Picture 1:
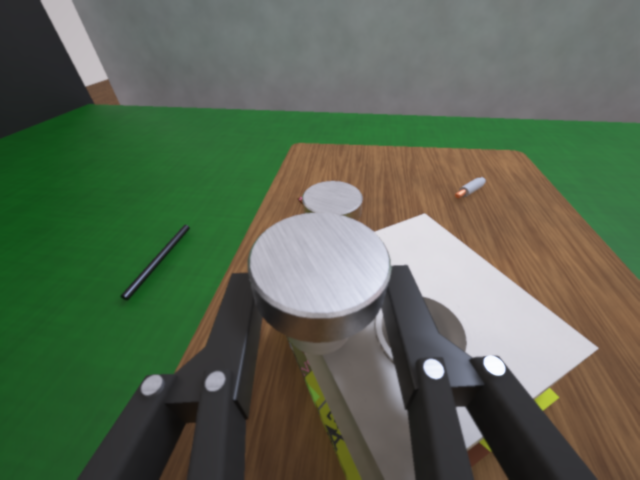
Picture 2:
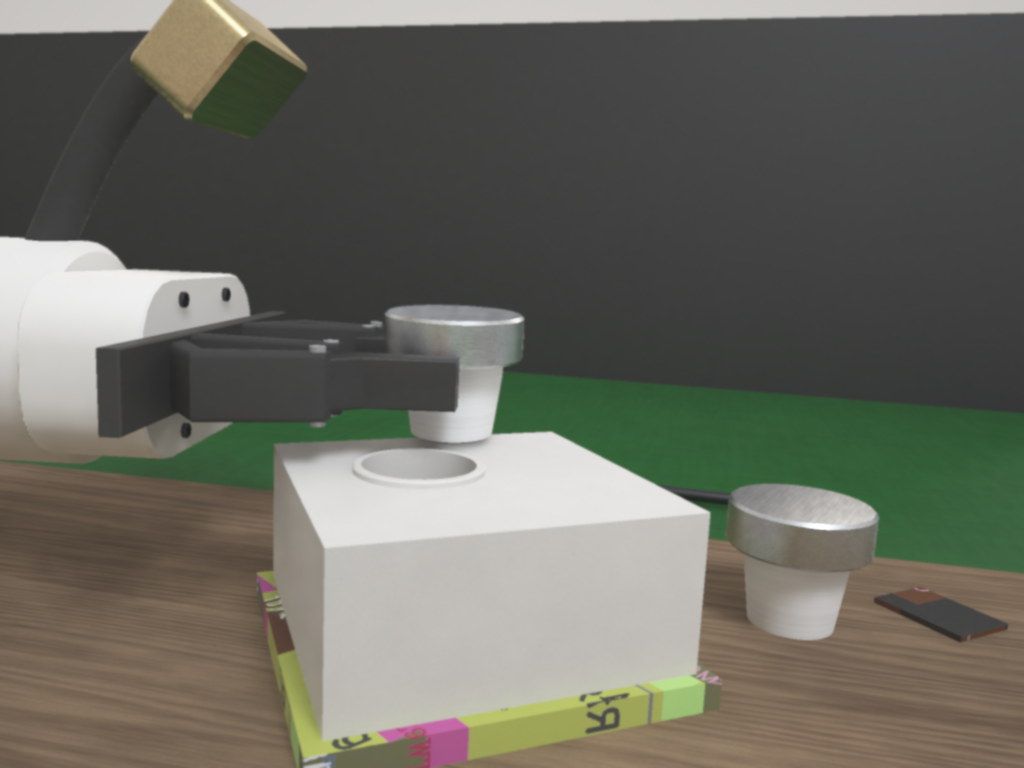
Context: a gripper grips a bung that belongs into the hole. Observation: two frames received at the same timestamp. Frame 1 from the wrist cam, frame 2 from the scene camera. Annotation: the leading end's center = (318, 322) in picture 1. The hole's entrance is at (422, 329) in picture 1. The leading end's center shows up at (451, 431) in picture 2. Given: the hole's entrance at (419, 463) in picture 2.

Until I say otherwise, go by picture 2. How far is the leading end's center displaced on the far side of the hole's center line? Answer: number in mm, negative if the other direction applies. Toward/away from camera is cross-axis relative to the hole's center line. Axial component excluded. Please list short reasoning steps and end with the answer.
Picture 2: leading end at (451, 431), hole at (419, 463)
Picture 1: leading end at (318, 322), hole at (422, 329)
Let g be the gap along the axis, d the offset away from picture 2's camera, and s the offset to the right in picture 2
s ≈ 9.3 mm
In picture 2 it looks 10.9 mm out along the axis: 0.97 g + 0.25 d - 0.01 s = 10.9
In picture 1 it looks -36.6 mm across the axis (right is positive): -0.76 d - 0.65 s = -36.6
Solving: g = 1.0 mm, d = 40.2 mm
Answer: 40.2
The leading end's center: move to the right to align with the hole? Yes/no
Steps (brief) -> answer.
Leading end at (451, 431), hole at (419, 463)
Gap along the axis ≈ 0.8 mm
Pushed straight in, it lands at (451, 433)
Its miss has a component of 30.5 px to the right
Scale that way ≈ 3.28 px/mm
Offset = 30.5 / 3.28 = 9.3 mm
Answer: No
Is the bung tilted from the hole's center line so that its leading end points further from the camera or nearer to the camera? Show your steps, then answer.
If it were straight, the bung would be seen about 78° from end-on
It's seen about 75° from end-on
Its tail end leans 78 - 75 = 3° nearer to the camera, so its leading end points further from the camera
Answer: Further
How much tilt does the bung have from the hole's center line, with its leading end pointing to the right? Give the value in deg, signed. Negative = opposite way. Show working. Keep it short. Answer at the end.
Leading end at (451, 431)
30 mm back along its center line: (454, 341)
If it were straight, that would be at (454, 341)
The difference has a component of 0.5 px to the left
At about 3.09 px/mm, that's 0.5 / 3.09 = 0.2 mm
Its tail end leans asin(0.2 / 30) = 0° that way
Answer: 0
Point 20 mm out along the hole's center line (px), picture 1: (434, 298)
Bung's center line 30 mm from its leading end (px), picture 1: (319, 273)
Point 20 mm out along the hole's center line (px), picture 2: (421, 393)
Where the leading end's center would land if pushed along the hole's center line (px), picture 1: (318, 323)
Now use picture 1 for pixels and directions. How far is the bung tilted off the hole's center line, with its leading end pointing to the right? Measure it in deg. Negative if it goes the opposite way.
-3
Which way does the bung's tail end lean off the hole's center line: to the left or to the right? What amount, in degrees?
Right, 3°
